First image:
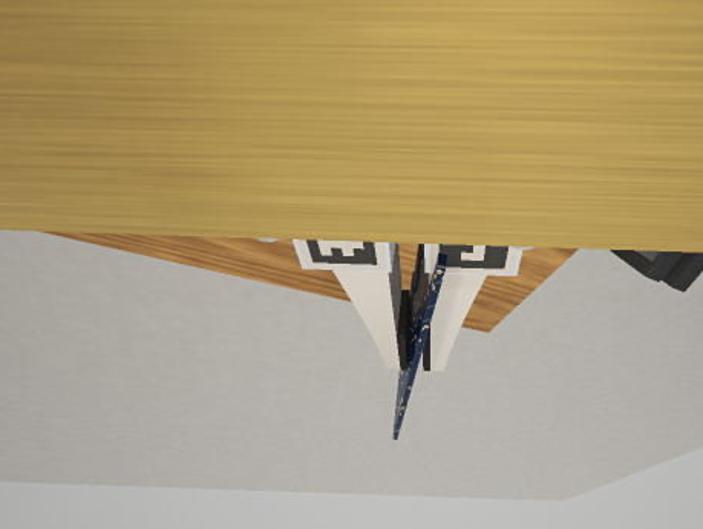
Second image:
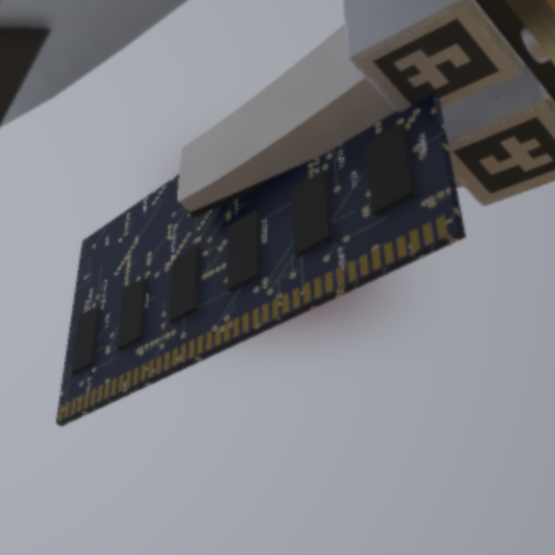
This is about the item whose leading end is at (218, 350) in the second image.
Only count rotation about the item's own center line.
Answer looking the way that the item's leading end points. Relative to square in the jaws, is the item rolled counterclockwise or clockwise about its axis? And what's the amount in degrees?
9° clockwise
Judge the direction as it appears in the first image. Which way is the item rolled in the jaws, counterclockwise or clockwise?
clockwise
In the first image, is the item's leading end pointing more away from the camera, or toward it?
away
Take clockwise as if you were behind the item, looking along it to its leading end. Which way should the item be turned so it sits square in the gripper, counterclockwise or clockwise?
counterclockwise
